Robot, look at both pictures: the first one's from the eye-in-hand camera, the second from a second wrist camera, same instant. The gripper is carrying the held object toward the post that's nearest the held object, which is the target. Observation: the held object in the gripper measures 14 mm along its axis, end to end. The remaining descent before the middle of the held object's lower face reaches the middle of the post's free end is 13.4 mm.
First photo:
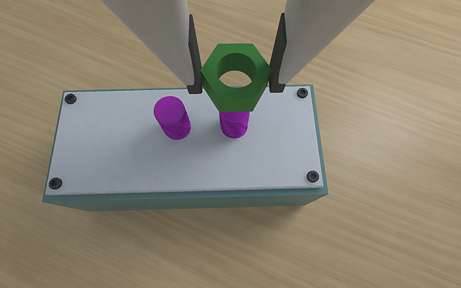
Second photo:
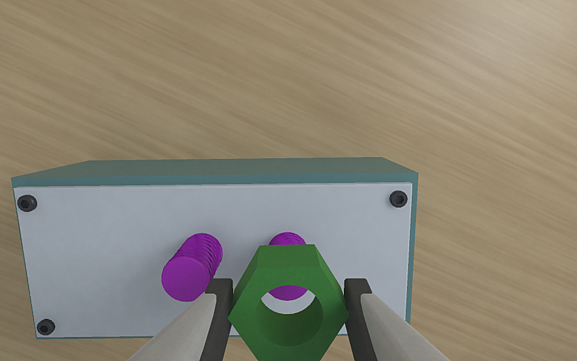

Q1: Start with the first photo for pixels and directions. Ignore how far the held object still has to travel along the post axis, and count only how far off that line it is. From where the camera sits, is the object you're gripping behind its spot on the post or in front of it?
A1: Behind
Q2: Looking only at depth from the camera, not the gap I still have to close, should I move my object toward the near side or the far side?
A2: Toward the near side.
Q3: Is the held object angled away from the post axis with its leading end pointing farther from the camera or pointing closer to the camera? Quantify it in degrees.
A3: Farther, 2°
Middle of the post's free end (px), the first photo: [234, 107]
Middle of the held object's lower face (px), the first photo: [234, 86]
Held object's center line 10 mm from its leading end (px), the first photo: [235, 74]
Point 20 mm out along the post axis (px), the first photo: [234, 86]
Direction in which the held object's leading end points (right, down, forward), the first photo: [-0.03, 0.30, 0.95]
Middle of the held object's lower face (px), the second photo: [287, 287]
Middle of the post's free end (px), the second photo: [287, 279]
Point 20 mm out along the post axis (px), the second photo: [287, 314]
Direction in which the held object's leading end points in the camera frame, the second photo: [-0.03, -0.21, 0.98]
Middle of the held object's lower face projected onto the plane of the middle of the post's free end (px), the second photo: [287, 267]
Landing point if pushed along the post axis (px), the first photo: [234, 100]
